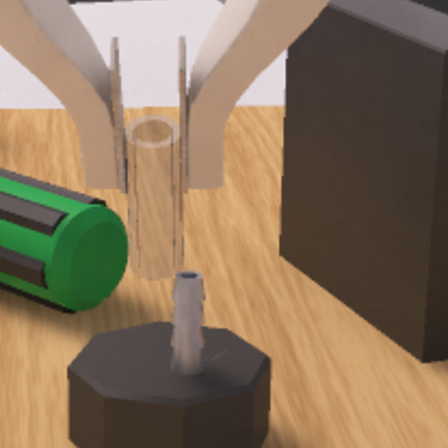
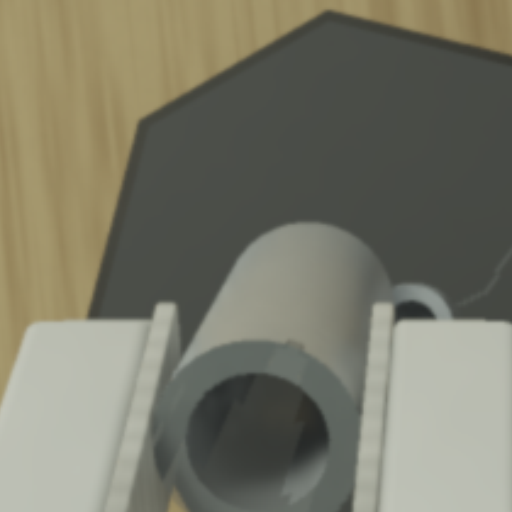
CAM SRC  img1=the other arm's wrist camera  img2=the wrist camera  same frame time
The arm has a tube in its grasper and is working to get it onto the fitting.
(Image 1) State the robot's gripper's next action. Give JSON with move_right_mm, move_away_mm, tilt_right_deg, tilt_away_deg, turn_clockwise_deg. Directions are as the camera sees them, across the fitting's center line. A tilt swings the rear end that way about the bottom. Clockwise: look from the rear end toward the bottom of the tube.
{"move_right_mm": 5.9, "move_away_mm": -1.2, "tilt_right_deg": 1, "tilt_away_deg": 19, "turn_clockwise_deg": 0}
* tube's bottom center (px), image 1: (156, 264)
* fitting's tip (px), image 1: (188, 275)
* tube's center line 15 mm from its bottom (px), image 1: (154, 198)
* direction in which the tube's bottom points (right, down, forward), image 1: [0.03, 0.76, 0.65]
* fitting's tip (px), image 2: (411, 326)
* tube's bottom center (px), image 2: (310, 304)
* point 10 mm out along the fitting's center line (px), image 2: (407, 306)
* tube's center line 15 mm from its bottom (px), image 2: (286, 367)
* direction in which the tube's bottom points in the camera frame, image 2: [0.00, -0.26, 0.96]
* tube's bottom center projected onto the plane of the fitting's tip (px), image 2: (312, 307)
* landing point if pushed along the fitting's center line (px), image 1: (156, 272)

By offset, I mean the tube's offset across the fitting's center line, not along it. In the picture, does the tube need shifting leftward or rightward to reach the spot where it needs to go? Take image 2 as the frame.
It needs shifting rightward.

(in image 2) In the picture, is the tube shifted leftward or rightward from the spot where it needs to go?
It's shifted leftward.
